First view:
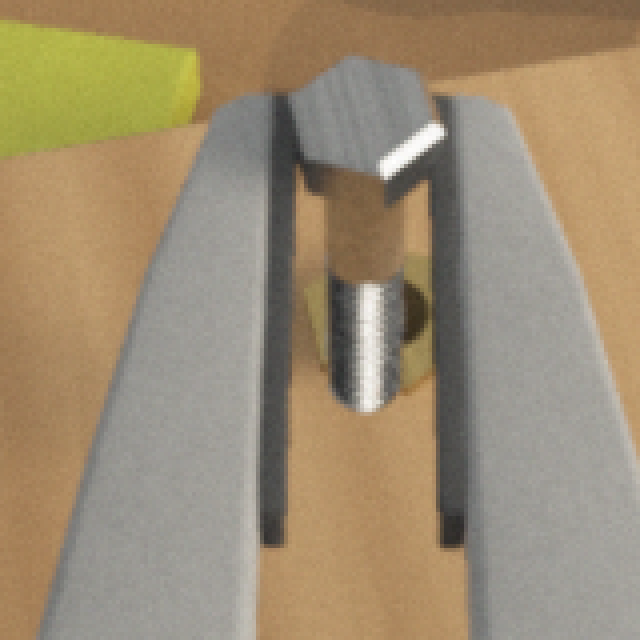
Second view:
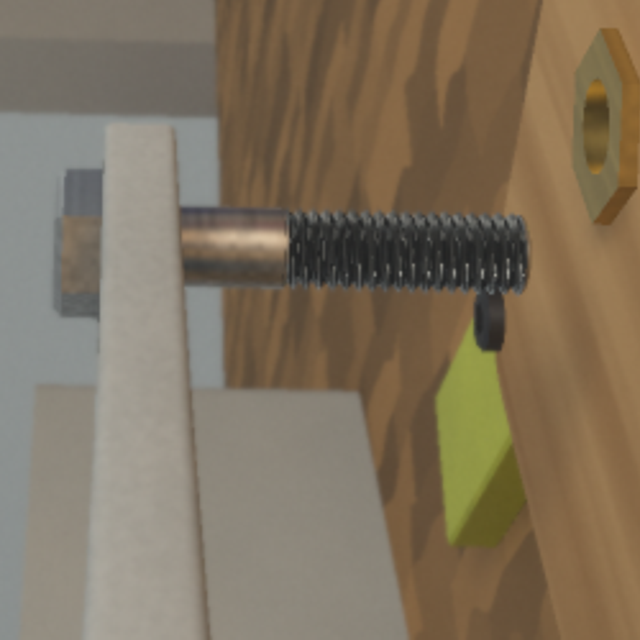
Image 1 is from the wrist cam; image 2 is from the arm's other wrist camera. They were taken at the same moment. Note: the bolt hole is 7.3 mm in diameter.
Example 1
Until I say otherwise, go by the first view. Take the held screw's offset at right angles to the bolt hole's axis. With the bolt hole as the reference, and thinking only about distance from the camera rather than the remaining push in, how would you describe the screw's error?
Closer to the camera than the target
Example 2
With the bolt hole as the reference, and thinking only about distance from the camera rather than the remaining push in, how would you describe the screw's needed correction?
Further from the camera
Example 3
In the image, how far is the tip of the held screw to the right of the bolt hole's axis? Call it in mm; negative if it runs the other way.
-1.8
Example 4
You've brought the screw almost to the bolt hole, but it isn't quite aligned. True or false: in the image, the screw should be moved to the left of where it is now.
False
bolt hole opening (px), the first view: [387, 311]
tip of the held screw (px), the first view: [364, 380]
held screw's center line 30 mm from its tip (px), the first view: [365, 144]
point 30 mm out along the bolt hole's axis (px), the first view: [391, 85]
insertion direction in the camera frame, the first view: [0.00, 0.70, 0.72]
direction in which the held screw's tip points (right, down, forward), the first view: [0.00, 0.70, 0.72]
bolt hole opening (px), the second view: [595, 126]
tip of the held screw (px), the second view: [522, 254]
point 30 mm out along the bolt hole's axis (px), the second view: [201, 116]
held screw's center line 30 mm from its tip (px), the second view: [108, 244]
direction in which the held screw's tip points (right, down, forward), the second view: [1.00, 0.03, 0.02]
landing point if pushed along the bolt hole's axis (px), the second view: [616, 256]
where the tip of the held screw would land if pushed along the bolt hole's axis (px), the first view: [364, 425]
